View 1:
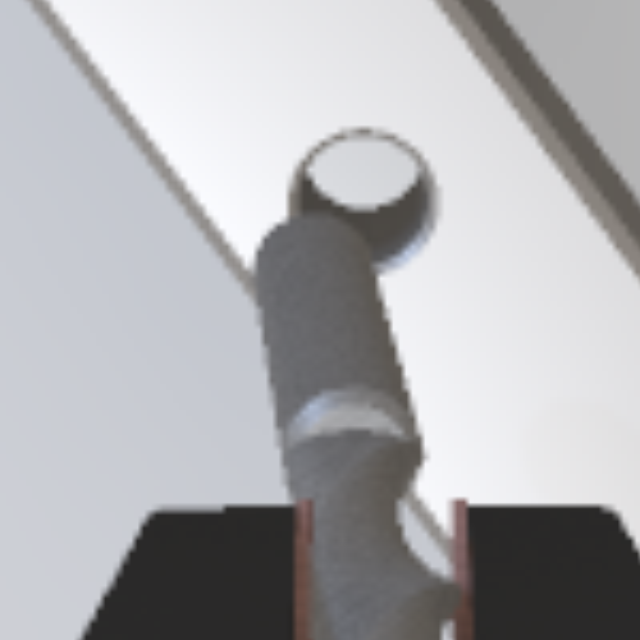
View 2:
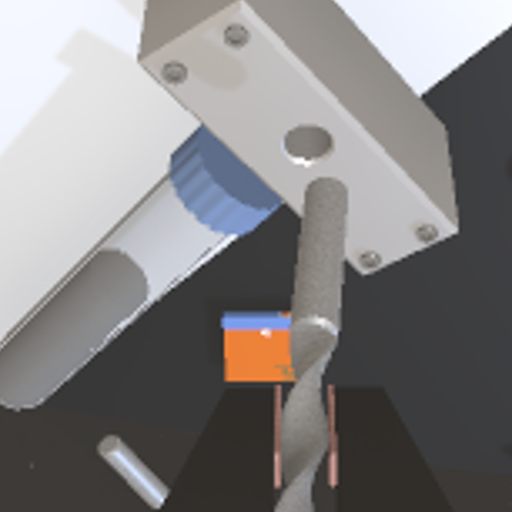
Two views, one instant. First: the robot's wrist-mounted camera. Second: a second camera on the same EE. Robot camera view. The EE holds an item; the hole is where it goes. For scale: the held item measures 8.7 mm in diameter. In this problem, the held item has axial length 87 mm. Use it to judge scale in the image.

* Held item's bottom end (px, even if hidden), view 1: (312, 267)
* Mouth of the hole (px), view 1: (363, 203)
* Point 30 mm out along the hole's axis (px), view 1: (362, 294)
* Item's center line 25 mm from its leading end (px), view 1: (336, 382)
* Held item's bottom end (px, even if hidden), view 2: (327, 190)
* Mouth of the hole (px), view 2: (307, 145)
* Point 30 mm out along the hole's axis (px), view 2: (309, 252)
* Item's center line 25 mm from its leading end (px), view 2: (319, 279)
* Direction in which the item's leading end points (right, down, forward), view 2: [0.09, -0.68, 0.73]
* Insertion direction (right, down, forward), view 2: [0.01, -0.73, 0.68]
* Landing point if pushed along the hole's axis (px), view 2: (325, 139)
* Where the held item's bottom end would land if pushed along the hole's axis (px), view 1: (315, 223)
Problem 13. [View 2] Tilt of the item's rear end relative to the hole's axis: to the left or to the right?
Left
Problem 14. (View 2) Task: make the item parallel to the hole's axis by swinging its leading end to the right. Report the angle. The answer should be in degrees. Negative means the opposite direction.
-4.5
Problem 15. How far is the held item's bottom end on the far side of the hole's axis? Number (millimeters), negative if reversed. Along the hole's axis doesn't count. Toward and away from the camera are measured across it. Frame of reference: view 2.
-1.5
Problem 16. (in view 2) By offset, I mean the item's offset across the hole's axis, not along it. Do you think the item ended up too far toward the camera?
Yes
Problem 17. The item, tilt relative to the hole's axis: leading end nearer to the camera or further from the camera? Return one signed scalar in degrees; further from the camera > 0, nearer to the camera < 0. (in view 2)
4.6
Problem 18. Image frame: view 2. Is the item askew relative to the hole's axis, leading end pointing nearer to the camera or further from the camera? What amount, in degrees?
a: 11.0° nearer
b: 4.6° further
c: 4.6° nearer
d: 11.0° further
b
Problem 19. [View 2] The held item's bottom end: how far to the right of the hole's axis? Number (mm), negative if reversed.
3.7
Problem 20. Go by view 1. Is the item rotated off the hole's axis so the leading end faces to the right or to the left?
Left
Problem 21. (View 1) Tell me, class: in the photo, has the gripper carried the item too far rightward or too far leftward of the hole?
It has carried it too far leftward.
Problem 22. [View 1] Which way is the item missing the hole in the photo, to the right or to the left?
It's missing it to the left.
